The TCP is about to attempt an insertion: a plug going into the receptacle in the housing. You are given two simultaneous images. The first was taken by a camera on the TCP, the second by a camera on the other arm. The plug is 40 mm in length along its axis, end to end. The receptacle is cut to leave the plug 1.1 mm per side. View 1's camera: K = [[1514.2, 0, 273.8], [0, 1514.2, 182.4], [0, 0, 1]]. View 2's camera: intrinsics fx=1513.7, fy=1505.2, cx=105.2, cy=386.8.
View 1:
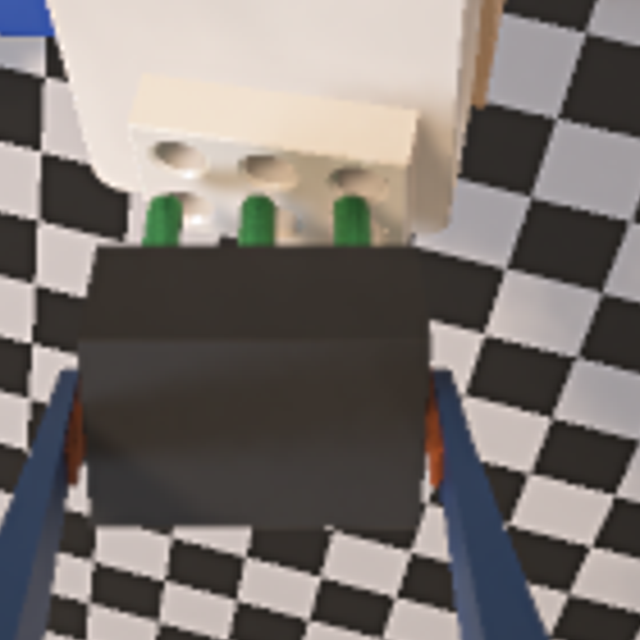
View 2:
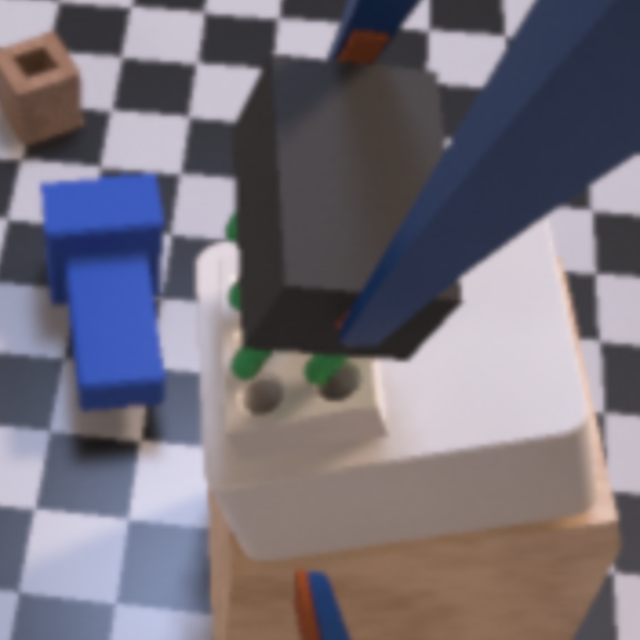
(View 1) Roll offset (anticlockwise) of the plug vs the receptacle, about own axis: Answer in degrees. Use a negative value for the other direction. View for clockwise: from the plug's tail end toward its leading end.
0

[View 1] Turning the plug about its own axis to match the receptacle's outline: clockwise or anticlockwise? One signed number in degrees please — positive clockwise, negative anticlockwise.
0

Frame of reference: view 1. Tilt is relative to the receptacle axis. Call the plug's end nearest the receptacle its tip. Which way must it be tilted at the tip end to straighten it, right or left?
right

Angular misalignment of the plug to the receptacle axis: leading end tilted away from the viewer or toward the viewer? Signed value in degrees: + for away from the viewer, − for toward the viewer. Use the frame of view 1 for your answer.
31

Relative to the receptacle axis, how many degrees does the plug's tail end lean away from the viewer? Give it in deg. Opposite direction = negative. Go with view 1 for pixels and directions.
-31

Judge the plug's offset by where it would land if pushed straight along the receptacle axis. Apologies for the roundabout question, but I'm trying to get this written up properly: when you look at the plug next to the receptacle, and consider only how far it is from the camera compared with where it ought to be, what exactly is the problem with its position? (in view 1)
It's too far from the camera
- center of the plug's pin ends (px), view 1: (258, 250)
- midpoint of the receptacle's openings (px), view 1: (270, 197)
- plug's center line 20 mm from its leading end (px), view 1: (256, 334)
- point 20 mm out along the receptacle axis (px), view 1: (238, 328)
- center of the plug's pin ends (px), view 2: (277, 301)
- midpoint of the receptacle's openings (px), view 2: (293, 328)
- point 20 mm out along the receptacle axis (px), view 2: (265, 253)
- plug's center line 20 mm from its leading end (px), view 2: (317, 243)
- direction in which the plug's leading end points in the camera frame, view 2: [-0.19, 0.38, 0.90]
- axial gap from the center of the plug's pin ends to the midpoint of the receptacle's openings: 7.7 mm
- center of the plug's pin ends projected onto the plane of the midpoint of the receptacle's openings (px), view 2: (287, 329)
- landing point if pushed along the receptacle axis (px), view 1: (270, 201)

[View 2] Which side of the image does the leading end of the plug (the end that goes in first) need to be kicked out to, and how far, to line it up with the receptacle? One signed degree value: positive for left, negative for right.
-25°

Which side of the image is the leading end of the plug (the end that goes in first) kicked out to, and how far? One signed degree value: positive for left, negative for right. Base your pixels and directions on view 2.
25°
